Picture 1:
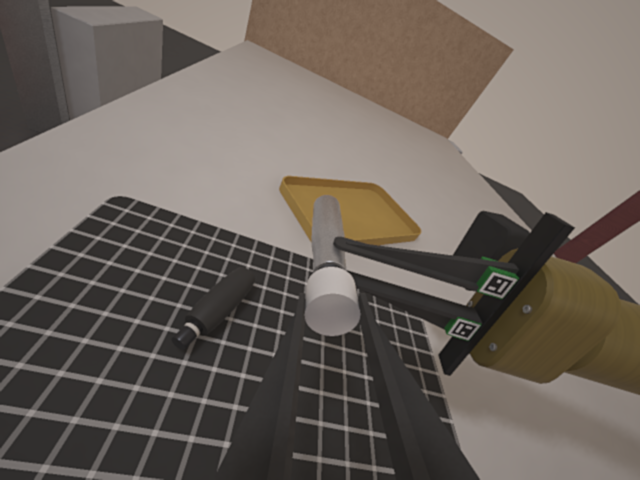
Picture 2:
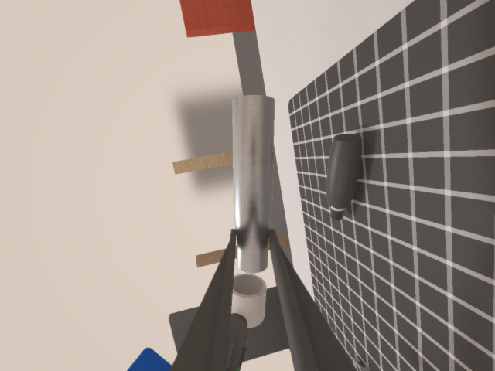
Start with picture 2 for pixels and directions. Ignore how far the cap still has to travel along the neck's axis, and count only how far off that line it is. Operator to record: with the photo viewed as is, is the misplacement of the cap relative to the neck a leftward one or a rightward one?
Leftward
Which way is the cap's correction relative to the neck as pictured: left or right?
Right
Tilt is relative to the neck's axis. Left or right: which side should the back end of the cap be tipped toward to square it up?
Right
